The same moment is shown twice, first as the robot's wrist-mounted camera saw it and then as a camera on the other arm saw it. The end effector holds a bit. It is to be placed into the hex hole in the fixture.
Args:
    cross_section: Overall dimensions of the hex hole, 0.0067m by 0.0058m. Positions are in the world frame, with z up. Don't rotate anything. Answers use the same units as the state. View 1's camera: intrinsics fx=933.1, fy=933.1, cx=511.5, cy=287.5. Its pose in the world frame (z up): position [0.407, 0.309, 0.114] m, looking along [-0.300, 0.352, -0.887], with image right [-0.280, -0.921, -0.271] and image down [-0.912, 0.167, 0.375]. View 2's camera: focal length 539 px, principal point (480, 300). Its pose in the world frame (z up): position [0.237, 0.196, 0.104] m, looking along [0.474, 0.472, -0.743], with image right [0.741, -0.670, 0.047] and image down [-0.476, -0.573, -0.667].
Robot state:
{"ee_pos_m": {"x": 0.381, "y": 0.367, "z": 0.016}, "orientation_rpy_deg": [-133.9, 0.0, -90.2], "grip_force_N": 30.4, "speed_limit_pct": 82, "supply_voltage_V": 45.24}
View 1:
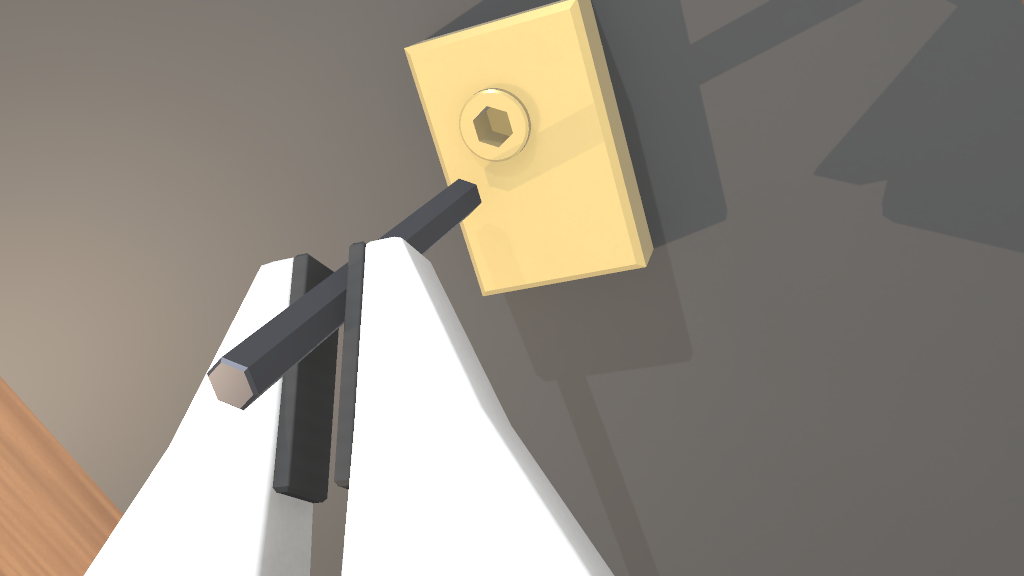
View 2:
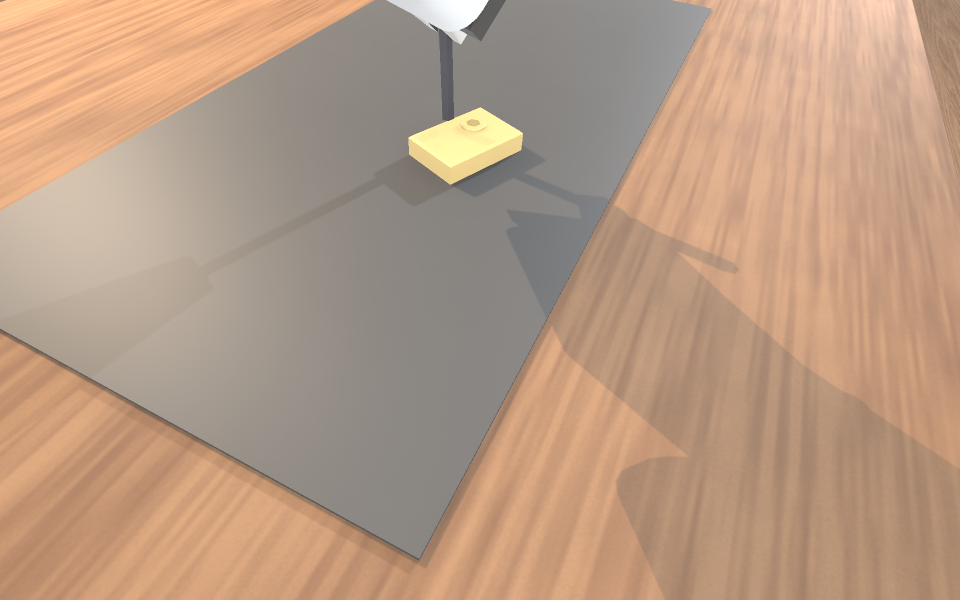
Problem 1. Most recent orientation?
[-133.9, 0.0, -90.2]
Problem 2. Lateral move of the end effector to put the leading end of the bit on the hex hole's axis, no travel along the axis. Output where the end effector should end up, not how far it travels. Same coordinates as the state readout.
{"x": 0.390, "y": 0.360, "z": 0.016}
